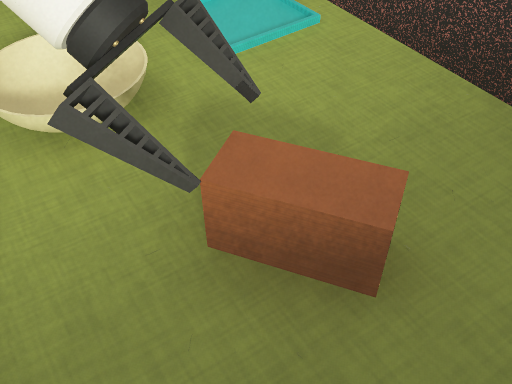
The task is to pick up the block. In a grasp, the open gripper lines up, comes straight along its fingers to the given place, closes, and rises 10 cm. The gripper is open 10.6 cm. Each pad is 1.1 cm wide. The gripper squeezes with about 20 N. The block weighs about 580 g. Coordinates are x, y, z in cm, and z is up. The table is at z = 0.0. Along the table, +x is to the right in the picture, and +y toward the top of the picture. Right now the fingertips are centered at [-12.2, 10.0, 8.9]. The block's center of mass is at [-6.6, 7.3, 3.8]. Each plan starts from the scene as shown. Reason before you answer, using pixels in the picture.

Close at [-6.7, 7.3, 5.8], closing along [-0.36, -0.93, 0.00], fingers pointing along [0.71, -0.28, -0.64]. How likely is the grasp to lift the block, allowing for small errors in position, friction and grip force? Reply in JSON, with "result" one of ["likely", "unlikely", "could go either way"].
Open fingertips: [279, 244] and [323, 150]
Their height above the table: 5.8 cm
Way in: clear.
The fingers overlap it by 3.4 cm from their tips.
Width at the pads: 6.1 cm
Once gripped, the pads press on it head-on.
Weight: about 580 g
Center of mass: [302, 211]
The pads can hold that.
Answer: {"result": "likely"}

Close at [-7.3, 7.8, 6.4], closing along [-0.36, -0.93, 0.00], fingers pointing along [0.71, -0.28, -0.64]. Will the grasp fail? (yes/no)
Open fingertips: [270, 232] and [315, 140]
Their height above the table: 6.4 cm
Way in: clear.
The fingers overlap it by 2.4 cm from their tips.
Width at the pads: 6.1 cm
Once gripped, the pads press on it head-on.
Weight: about 580 g
Center of mass: [302, 211]
The pads can hold that.
Answer: no

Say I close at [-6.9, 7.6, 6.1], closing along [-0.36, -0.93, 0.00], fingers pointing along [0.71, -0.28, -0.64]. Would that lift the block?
Open fingertips: [275, 238] and [319, 145]
Their height above the table: 6.1 cm
Way in: clear.
The fingers overlap it by 2.9 cm from their tips.
Width at the pads: 6.1 cm
Once gripped, the pads press on it head-on.
Weight: about 580 g
Center of mass: [302, 211]
The pads can hold that.
Answer: Yes.

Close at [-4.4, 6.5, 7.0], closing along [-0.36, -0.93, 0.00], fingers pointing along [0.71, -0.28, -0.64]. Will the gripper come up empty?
Open fingertips: [315, 240] and [354, 143]
Their height above the table: 7.0 cm
Way in: clear.
The fingers overlap it by 1.4 cm from their tips.
Width at the pads: 6.1 cm
Once gripped, the pads press on it head-on.
Weight: about 580 g
Center of mass: [302, 211]
The pads can hold that.
Answer: No

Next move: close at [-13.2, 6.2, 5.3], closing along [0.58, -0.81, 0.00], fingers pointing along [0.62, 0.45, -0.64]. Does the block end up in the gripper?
Open fingertips: [180, 170] and [258, 255]
Their height above the table: 5.3 cm
Way in: clear.
The fingers overlap it by 0.9 cm from their tips.
They meet a corner or a slope.
That's too steep for friction to hold.
Answer: No

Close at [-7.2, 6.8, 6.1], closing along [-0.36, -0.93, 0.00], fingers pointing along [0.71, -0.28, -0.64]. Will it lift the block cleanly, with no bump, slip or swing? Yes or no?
Open fingertips: [272, 246] and [318, 150]
Their height above the table: 6.1 cm
Way in: clear.
The fingers overlap it by 2.8 cm from their tips.
Width at the pads: 6.1 cm
Once gripped, the pads press on it head-on.
Weight: about 580 g
Center of mass: [302, 211]
The pads can hold that.
Answer: Yes

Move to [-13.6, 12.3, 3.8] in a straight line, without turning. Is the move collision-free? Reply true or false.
Path of the gripper's tip: [228, 138] to [215, 168]
Height above the table: 8.9 cm to 3.8 cm
Nothing is in the way.
Answer: true
